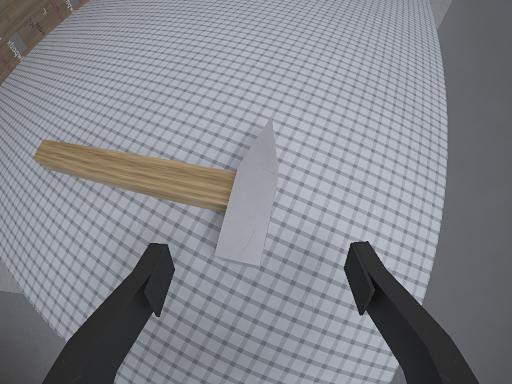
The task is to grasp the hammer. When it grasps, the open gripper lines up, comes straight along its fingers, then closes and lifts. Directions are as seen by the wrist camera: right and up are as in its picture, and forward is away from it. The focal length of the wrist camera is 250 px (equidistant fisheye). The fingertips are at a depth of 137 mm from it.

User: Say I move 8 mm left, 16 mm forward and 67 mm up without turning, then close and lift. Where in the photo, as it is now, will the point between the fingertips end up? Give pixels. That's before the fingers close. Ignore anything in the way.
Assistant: [246, 144]

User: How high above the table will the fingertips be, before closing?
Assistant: 61 mm

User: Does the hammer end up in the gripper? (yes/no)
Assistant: no
